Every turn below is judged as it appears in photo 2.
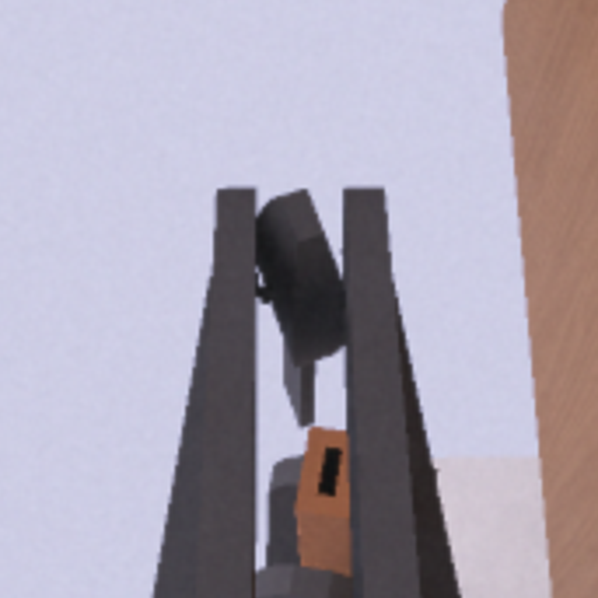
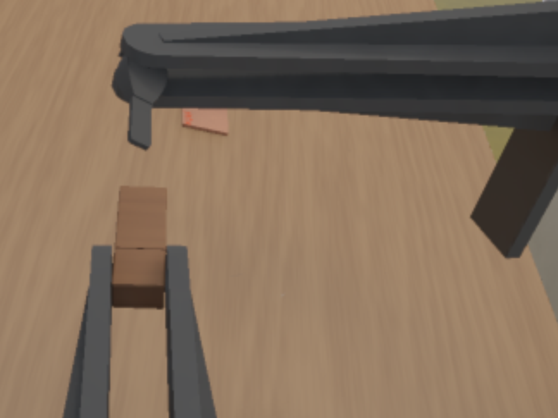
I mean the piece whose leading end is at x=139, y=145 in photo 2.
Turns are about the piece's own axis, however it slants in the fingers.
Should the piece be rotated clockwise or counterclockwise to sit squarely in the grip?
Counterclockwise
